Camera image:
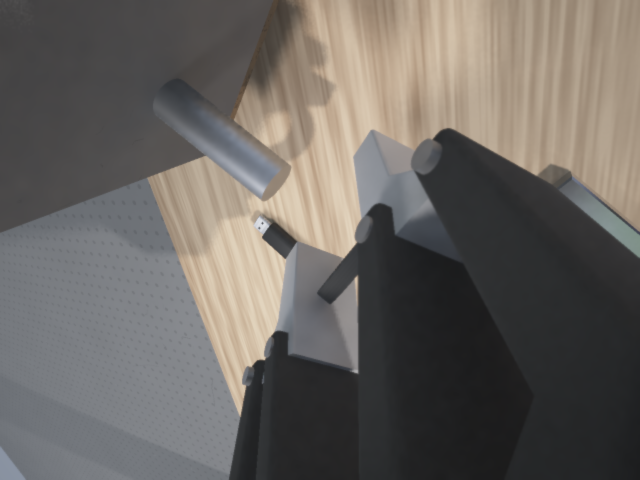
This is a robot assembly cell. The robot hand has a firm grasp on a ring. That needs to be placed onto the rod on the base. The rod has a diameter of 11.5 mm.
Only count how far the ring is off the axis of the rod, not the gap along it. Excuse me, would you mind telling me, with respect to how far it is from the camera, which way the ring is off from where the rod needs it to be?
Too near the camera
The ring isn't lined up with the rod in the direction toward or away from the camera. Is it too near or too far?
Too near
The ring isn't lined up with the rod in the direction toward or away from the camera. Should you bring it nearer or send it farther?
Farther
